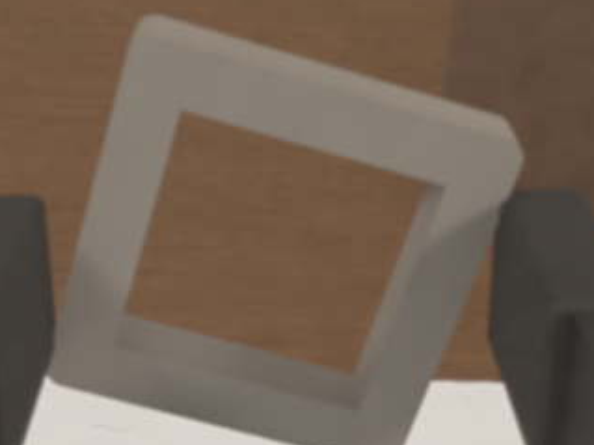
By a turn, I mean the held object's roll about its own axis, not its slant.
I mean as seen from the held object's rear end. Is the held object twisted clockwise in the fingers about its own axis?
Yes
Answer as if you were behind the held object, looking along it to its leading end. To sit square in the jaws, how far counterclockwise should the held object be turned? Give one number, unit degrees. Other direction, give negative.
17
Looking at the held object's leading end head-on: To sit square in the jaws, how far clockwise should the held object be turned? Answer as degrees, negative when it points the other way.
17
